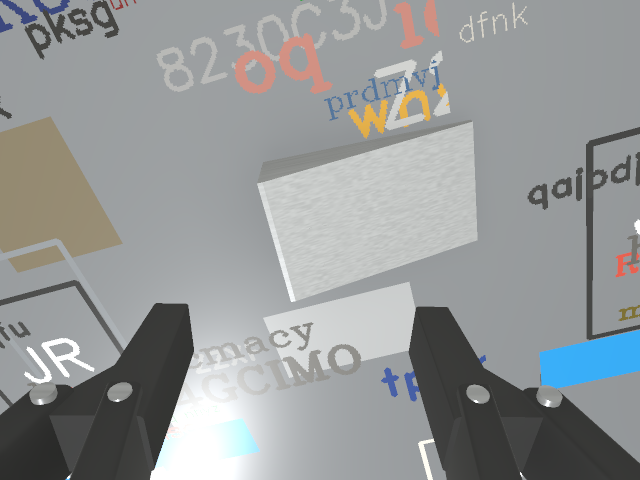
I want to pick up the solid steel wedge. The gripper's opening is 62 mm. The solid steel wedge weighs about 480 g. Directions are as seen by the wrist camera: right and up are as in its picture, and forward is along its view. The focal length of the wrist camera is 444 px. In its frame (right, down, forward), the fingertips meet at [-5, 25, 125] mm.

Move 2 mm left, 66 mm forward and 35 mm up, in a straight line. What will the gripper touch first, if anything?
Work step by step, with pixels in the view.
Path of the gripper's tip: [302, 329] to [304, 217]
Height above the table: 75 mm to 1 mm
After 61 mm, a finger hits the solid steel wedge at [379, 250].
Answer: The solid steel wedge

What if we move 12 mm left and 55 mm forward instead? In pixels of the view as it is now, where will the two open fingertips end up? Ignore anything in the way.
[202, 301] and [355, 303]

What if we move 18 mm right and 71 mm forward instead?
[278, 296] and [418, 298]

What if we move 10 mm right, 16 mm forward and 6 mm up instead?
[236, 299] and [431, 301]

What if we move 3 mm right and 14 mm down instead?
[201, 377] and [422, 379]

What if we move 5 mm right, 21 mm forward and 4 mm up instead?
[224, 305] and [413, 307]

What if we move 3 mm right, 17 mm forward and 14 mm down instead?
[215, 362] and [410, 364]

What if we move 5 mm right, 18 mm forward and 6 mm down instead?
[222, 337] and [415, 339]
